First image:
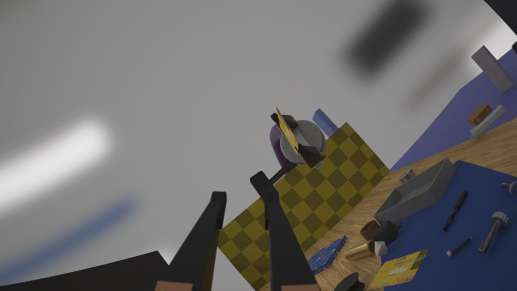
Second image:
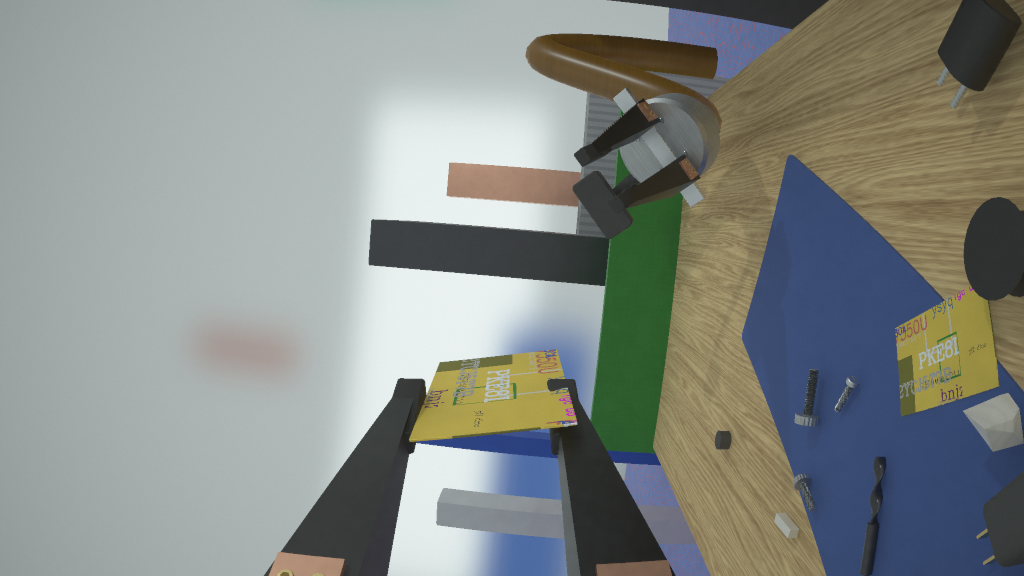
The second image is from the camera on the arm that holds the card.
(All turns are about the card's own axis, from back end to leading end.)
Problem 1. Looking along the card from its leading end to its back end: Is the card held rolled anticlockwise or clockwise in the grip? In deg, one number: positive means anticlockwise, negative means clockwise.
-7
